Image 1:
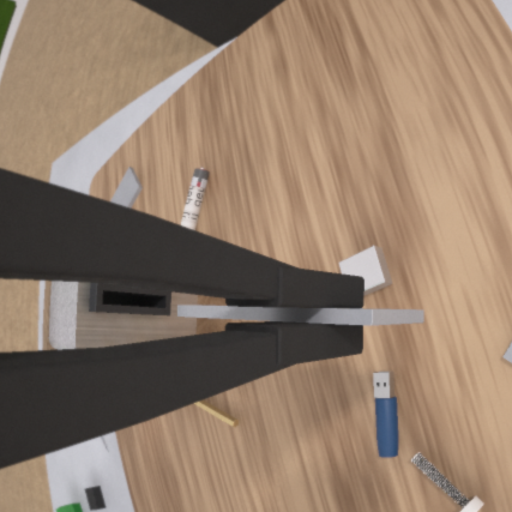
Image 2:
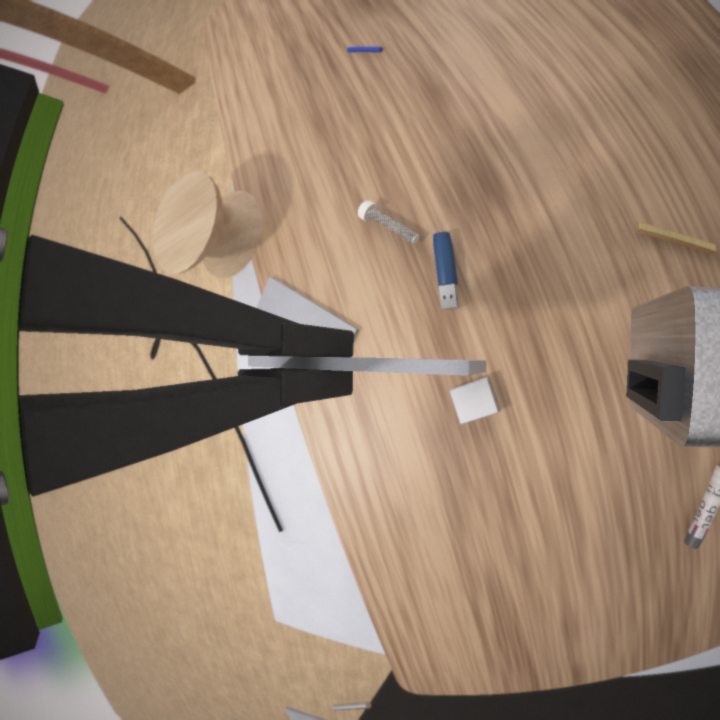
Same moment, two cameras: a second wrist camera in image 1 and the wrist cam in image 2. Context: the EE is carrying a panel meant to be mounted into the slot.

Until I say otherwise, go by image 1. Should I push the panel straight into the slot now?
No. Roll the panel 3° clockwise, as seen from its back end. Move the panel 3.6 mm up in the image and 3.1 mm toward the camera. Then slide it straight in.
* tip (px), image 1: [211, 310]
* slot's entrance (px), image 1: [135, 299]
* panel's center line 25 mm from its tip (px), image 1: [262, 312]
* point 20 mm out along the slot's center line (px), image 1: [161, 300]
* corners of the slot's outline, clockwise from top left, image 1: [103, 290], [166, 295], [165, 308], [102, 304]
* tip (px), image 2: [479, 366]
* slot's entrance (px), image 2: [641, 384]
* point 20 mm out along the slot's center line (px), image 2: [572, 383]
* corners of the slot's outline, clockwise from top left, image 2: [629, 370], [658, 380], [656, 404], [628, 388]
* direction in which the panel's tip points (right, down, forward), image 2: [0.89, 0.02, -0.45]
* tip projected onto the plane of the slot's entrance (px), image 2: [639, 371]
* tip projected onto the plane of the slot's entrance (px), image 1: [141, 308]
